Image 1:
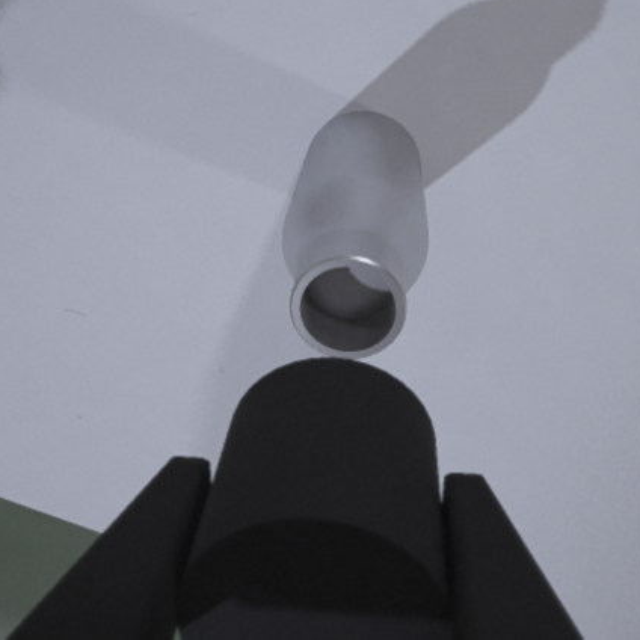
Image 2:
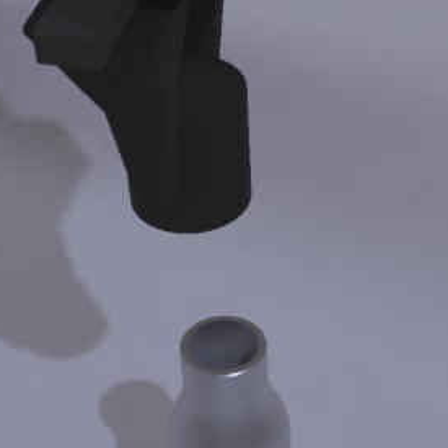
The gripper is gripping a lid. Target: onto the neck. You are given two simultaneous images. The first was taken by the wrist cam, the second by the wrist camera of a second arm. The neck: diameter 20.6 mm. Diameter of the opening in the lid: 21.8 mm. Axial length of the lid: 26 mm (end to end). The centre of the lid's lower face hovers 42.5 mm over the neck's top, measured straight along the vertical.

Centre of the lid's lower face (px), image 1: [332, 444]
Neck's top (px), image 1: [347, 310]
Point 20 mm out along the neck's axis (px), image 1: [340, 374]
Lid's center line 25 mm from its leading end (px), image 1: [313, 616]
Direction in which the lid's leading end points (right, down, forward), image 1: [0.06, -0.38, 0.92]
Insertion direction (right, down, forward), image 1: [0.06, -0.38, 0.92]
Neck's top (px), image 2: [223, 344]
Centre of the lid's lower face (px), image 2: [191, 196]
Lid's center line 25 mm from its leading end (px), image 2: [182, 93]
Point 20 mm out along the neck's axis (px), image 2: [218, 280]
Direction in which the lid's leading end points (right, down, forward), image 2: [0.02, 0.68, 0.73]
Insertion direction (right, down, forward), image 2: [0.02, 0.68, 0.73]
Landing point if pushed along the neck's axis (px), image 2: [203, 341]
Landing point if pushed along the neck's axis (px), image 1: [349, 286]
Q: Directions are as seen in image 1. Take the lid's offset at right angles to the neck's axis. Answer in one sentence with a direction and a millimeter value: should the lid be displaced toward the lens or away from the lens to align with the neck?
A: It should be displaced 4.7 mm away from the lens.
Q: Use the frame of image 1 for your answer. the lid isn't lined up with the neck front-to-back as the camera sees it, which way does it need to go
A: back, away from the camera
